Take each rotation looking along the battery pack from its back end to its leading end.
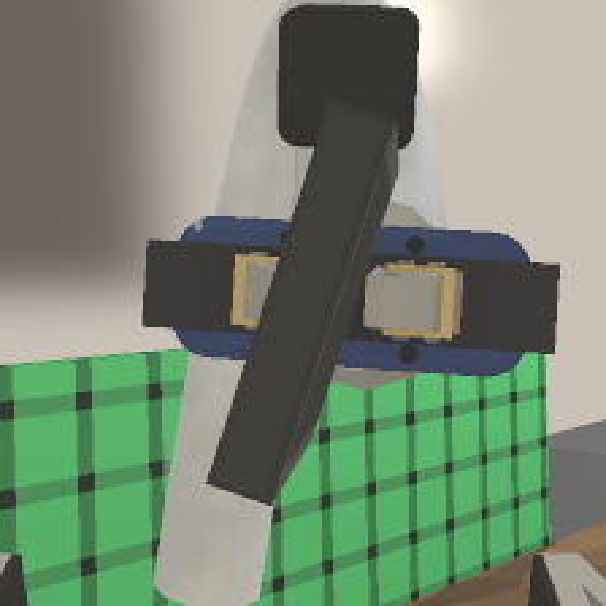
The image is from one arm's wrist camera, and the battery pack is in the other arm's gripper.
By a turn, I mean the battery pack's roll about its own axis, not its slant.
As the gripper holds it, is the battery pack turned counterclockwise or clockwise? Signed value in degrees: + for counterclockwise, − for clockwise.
14
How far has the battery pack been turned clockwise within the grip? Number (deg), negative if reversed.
-14
